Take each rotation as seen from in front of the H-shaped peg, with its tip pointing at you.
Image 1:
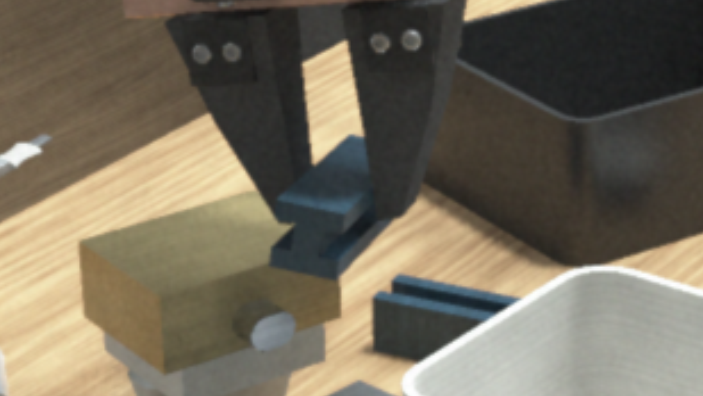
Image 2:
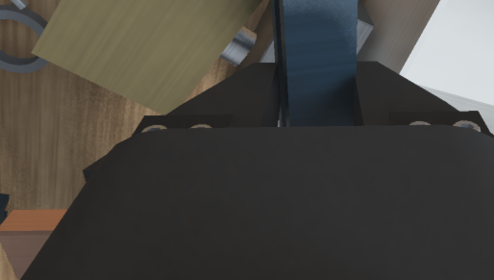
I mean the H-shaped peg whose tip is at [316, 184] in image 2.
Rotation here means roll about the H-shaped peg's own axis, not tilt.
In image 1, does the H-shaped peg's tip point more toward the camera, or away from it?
Toward

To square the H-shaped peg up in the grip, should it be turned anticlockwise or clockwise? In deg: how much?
Anticlockwise, 15.1°

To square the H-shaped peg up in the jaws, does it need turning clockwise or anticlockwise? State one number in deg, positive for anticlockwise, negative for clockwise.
15.1
